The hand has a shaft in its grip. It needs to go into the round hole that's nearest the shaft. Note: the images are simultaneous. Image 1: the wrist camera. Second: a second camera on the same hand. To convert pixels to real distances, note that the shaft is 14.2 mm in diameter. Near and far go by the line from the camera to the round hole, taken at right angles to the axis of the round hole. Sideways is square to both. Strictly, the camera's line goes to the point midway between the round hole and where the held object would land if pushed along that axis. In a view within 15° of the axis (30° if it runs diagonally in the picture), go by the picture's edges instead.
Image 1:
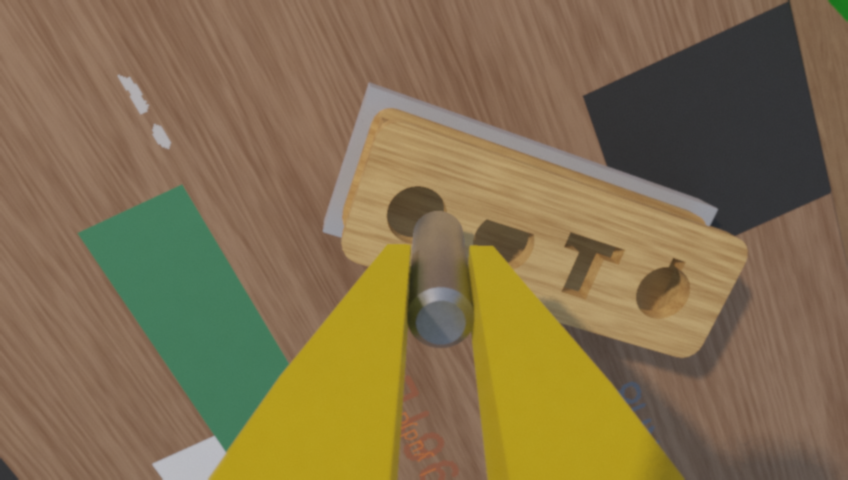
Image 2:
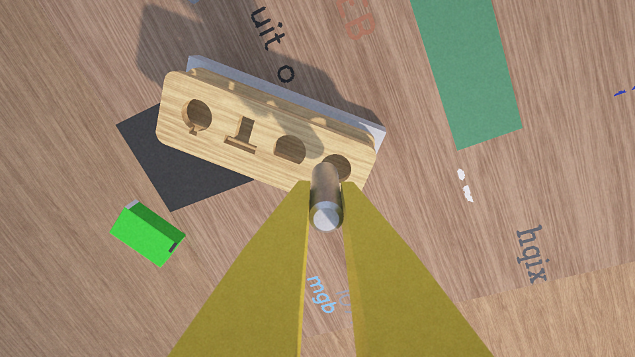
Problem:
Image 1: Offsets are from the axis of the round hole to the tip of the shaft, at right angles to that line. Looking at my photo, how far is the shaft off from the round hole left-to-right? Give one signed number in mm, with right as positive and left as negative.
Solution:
+4 mm
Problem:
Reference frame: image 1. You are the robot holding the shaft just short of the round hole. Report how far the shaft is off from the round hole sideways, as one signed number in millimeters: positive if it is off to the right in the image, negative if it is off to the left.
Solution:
+4 mm
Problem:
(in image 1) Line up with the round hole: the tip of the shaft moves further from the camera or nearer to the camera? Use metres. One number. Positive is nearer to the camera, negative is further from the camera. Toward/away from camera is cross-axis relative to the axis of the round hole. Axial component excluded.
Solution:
0.003
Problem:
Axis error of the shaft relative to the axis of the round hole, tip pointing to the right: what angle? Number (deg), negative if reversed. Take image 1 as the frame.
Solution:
7
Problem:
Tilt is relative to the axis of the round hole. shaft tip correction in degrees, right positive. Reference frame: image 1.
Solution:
-7
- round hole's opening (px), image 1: x=416, y=215
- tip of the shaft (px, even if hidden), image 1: x=438, y=232
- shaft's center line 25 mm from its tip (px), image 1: x=439, y=266
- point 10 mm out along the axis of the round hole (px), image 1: x=420, y=225
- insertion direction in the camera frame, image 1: [-0.11, -0.32, 0.94]
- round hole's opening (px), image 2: x=335, y=169
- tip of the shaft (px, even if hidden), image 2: x=324, y=173
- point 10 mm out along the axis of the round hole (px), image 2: x=334, y=175
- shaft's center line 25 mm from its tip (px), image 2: x=325, y=190
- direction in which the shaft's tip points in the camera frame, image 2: [0.01, -0.35, 0.94]
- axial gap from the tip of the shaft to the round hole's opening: 0.012 m
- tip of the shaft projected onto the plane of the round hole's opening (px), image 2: x=327, y=165
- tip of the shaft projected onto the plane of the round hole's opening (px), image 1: x=433, y=220
